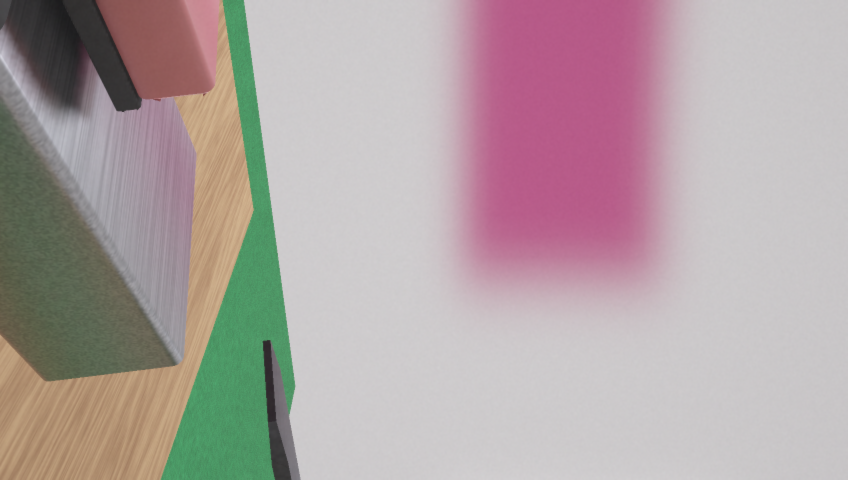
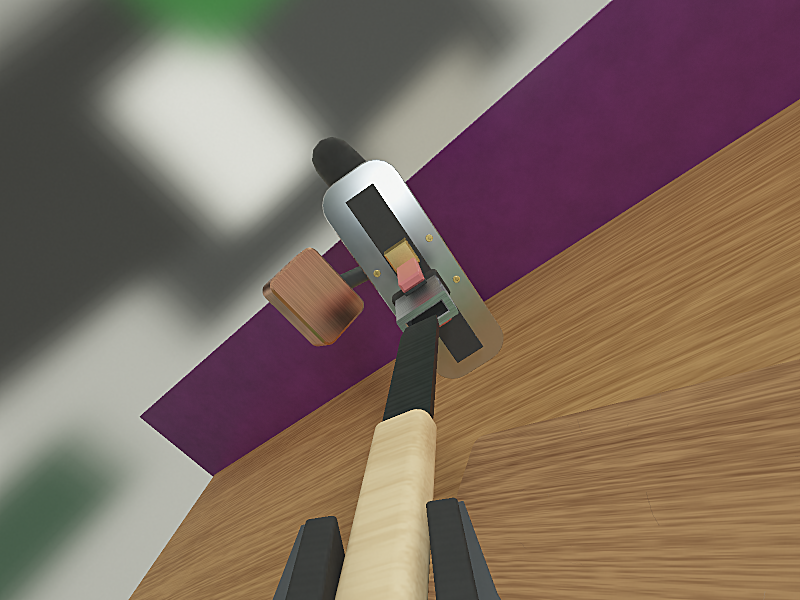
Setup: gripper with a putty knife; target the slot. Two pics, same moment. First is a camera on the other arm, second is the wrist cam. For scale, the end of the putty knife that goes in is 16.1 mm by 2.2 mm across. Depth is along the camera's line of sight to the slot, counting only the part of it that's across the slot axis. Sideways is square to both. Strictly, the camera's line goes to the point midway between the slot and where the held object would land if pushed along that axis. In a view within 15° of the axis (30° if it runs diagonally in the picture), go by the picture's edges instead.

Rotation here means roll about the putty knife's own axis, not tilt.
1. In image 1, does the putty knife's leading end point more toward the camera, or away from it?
toward
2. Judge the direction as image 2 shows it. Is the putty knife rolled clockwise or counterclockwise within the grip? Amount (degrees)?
counterclockwise, 21.1 degrees
